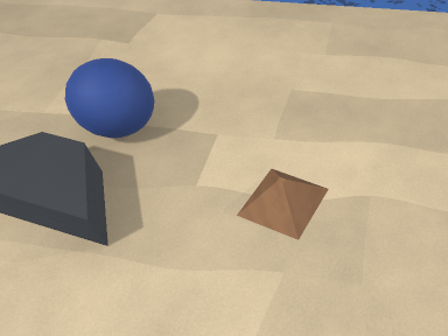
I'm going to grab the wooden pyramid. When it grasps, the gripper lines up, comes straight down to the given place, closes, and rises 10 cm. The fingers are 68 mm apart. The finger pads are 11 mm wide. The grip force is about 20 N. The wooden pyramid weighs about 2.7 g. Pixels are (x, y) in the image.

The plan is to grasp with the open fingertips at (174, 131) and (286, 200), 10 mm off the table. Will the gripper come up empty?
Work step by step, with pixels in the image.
Way in: clear.
The fingers overlap it by 4 mm from their tips.
They meet a corner or a slope.
That's too steep for friction to hold.
Answer: Yes
